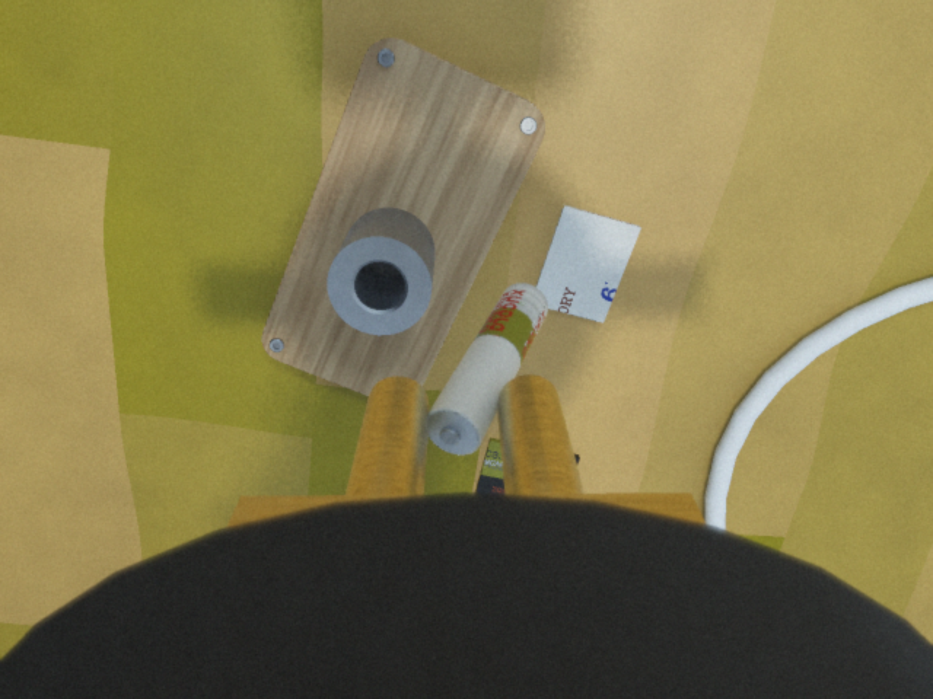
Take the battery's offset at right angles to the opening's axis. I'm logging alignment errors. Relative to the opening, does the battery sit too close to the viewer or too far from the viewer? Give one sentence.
It sits too close to the viewer.
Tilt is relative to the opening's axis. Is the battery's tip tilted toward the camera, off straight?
Yes.
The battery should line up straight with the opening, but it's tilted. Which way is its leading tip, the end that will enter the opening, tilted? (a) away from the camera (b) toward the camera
b
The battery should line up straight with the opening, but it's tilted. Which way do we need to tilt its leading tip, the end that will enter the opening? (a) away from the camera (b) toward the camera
a
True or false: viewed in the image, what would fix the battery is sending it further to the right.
False
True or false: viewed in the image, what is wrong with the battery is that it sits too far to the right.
True
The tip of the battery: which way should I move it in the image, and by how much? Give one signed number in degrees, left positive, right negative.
20°
